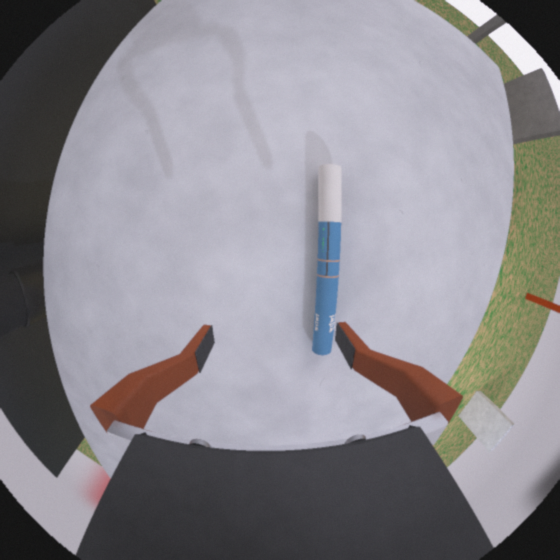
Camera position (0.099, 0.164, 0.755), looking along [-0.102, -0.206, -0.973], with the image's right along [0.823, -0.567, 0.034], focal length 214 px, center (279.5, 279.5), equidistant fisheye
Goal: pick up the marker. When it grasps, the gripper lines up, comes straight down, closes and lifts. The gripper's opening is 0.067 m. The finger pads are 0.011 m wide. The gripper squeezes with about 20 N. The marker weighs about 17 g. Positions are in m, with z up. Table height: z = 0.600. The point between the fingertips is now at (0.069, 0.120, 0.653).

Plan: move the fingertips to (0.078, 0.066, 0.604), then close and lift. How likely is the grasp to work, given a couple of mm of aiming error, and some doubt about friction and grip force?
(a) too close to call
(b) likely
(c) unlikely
b

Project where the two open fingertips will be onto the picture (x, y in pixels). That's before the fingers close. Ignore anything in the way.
(280, 348) and (358, 343)

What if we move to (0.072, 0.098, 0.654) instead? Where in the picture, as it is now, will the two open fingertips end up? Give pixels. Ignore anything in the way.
(243, 361) and (357, 355)

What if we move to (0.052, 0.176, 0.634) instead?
(150, 265) and (252, 261)

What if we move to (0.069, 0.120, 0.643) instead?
(217, 326) and (331, 324)

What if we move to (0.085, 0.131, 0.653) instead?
(223, 302) and (351, 299)

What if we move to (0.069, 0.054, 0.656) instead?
(282, 408) and (377, 396)
